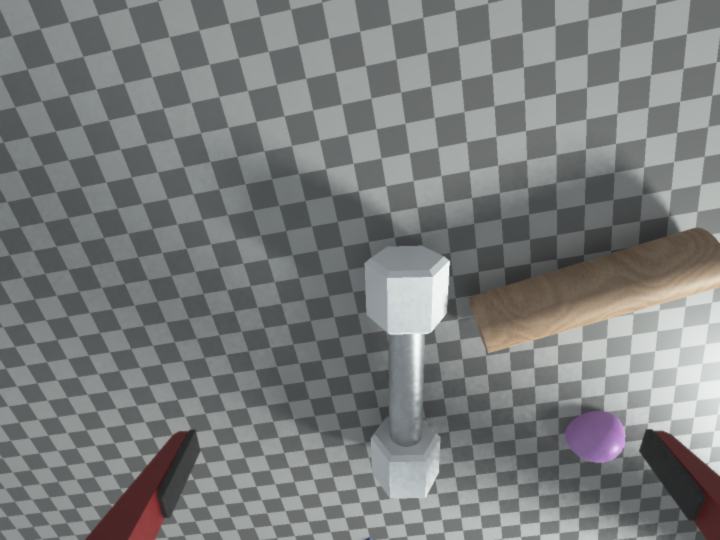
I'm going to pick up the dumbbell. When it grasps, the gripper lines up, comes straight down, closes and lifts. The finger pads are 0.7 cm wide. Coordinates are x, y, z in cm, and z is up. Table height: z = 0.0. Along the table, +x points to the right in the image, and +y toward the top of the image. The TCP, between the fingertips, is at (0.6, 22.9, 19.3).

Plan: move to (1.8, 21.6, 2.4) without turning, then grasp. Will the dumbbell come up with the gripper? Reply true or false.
false

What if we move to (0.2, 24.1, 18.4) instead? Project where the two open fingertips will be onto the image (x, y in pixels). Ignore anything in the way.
(188, 373) and (616, 371)
